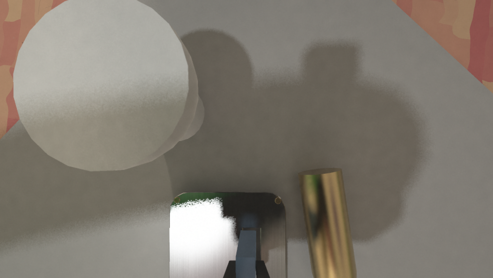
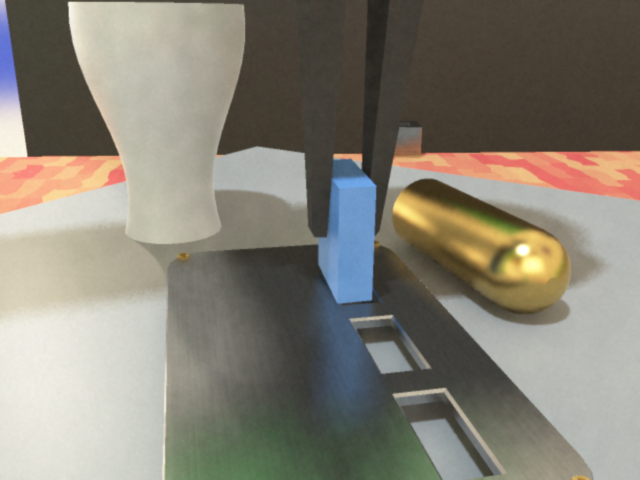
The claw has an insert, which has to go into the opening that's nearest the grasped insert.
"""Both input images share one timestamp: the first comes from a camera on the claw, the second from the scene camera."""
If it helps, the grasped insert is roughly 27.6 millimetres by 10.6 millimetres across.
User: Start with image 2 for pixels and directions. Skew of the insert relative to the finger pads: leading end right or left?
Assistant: Right

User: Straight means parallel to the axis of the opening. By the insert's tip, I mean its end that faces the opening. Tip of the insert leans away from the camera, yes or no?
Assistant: Yes

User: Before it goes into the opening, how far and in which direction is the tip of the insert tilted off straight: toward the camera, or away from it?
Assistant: 4° away from the camera

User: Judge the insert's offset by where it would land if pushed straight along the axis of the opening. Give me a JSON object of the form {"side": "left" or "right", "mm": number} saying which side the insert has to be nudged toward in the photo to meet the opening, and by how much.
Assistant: {"side": "right", "mm": 2.1}

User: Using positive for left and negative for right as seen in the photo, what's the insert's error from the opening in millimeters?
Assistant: +2.1 mm

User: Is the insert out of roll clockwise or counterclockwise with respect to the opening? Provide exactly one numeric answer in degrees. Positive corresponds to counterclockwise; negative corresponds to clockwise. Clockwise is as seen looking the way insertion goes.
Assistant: 0
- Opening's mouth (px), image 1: (251, 249)
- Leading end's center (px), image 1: (248, 250)
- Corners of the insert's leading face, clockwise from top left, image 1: (240, 230), (256, 230), (256, 270), (240, 269)
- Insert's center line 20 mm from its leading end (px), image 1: (246, 266)
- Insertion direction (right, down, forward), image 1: [0.03, 0.02, 1.00]
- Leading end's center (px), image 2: (343, 281)
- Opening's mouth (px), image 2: (350, 284)
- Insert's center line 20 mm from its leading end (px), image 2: (344, 223)
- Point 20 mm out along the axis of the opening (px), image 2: (351, 224)
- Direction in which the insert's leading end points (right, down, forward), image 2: [0.00, 0.92, 0.40]
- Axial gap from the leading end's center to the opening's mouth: 1.2 mm
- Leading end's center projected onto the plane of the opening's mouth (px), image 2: (343, 284)
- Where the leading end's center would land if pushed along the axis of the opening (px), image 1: (248, 249)
